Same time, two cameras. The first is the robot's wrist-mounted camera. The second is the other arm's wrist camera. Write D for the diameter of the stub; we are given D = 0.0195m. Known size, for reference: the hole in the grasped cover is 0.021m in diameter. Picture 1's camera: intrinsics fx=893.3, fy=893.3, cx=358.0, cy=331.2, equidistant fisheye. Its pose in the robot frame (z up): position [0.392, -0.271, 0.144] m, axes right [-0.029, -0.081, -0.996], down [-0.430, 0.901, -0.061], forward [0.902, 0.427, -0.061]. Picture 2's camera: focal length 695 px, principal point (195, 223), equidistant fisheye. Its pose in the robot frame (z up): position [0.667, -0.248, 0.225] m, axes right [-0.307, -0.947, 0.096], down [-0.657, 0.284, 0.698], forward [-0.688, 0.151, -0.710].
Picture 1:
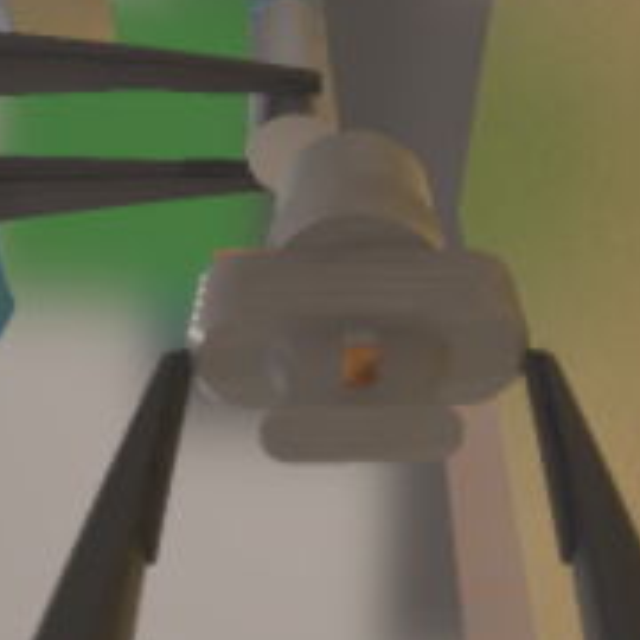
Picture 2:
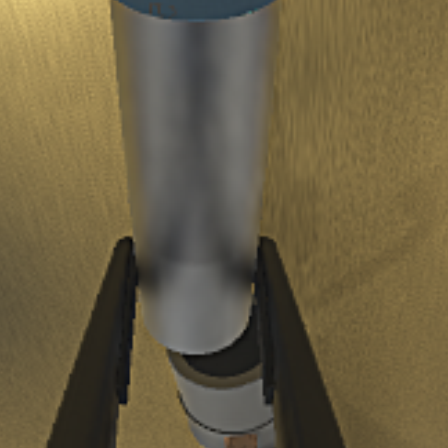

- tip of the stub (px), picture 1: (294, 155)
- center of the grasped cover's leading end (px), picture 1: (353, 199)
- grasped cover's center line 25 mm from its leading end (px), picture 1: (355, 270)
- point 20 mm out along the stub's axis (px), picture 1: (298, 211)
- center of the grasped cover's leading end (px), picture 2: (226, 336)
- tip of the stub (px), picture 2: (195, 307)
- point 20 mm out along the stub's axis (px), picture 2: (195, 361)
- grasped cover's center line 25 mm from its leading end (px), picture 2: (238, 392)
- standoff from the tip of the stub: 26.7 mm
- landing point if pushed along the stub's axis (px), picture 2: (230, 263)
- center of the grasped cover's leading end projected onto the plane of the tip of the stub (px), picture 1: (342, 125)
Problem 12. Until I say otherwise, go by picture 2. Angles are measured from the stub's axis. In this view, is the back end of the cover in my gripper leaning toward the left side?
No
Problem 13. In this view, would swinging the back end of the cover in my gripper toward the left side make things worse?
No
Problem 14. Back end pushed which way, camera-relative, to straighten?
Away from the camera.
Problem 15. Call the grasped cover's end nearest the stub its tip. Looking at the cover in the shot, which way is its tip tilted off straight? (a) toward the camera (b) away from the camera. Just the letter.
b
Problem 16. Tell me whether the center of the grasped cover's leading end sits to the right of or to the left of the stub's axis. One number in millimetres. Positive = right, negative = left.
6.1
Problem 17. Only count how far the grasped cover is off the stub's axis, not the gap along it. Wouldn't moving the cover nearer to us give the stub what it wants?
Yes
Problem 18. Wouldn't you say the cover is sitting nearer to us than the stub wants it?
No
